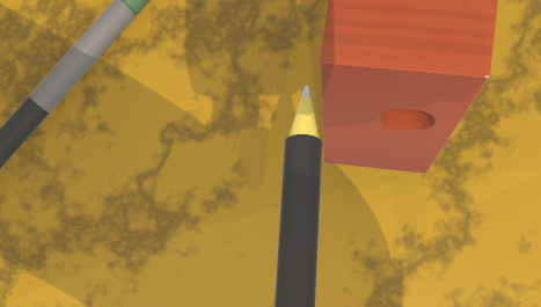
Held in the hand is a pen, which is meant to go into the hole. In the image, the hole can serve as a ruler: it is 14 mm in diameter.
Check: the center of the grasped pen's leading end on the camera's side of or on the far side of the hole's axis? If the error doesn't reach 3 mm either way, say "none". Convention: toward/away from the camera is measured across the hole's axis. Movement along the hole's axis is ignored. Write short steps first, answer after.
Leading end at (306, 86), hole at (406, 120)
Gap along the axis ≈ 0.2 mm
Pushed straight in, it lands at (306, 85)
Its miss has a component of 25.3 px towards the camera
Scale that way ≈ 1.72 px/mm
Offset = 25.3 / 1.72 = 14.7 mm
Answer: Camera's side
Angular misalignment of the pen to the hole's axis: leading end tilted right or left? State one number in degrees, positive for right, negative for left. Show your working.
Leading end at (306, 86)
30 mm back along its center line: (299, 214)
If it were straight, that would be at (288, 217)
The difference has a component of 11.9 px right
At about 4.62 px/mm, that's 11.9 / 4.62 = 2.6 mm
Its rear end leans asin(2.6 / 30) = 5° that way, so its leading end points left
Answer: -5
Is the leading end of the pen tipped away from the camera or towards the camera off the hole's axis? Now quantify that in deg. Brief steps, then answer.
Leading end at (306, 86)
30 mm back along its center line: (299, 214)
If it were straight, that would be at (288, 217)
The difference has a component of 3.4 px towards the camera
At about 0.95 px/mm, that's 3.4 / 0.95 = 3.6 mm
Its rear end leans asin(3.6 / 30) = 7° that way, so its leading end points away from the camera
Answer: 7° away
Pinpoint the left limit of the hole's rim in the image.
(378, 117)
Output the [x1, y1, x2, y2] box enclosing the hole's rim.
[378, 108, 435, 130]
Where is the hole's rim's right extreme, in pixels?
(435, 123)
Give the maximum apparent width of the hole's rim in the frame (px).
58
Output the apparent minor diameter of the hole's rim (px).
21
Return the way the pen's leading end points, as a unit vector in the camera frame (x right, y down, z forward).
[0.06, -0.98, 0.21]
